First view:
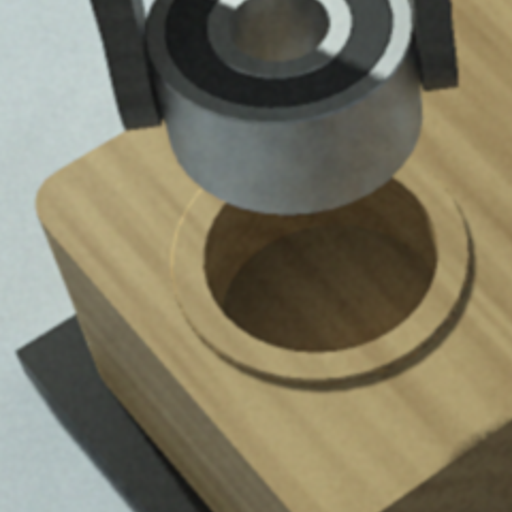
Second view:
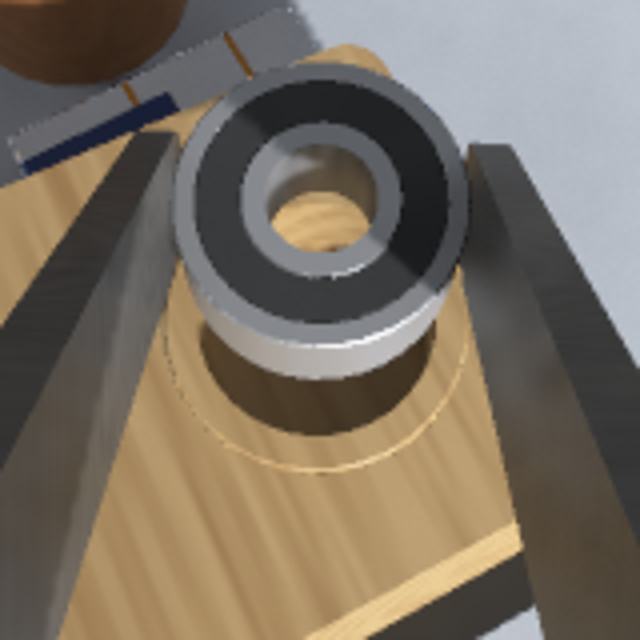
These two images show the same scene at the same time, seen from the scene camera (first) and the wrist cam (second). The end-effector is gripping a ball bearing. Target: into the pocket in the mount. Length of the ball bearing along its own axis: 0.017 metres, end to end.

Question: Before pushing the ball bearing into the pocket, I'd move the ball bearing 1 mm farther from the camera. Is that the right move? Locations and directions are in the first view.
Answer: No. That move goes the wrong way. Tilt the ball bearing's rear end 4.9° closer to the camera, pivoting on its lower end. Shift the ball bearing 1 mm closer to the camera. Then guide it straight in.
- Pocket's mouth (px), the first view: (321, 253)
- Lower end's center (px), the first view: (296, 117)
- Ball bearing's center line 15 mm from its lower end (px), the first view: (281, 33)
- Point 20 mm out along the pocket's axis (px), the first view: (305, 168)
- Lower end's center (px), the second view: (320, 240)
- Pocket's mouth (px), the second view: (317, 314)
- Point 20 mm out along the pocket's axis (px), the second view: (319, 263)
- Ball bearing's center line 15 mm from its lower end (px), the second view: (321, 201)
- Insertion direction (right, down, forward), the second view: [-0.04, 0.50, 0.86]
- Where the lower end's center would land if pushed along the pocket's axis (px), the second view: (316, 320)
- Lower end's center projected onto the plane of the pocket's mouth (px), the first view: (320, 248)
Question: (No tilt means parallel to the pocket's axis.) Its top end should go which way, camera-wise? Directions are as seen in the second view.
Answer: Away from the camera.
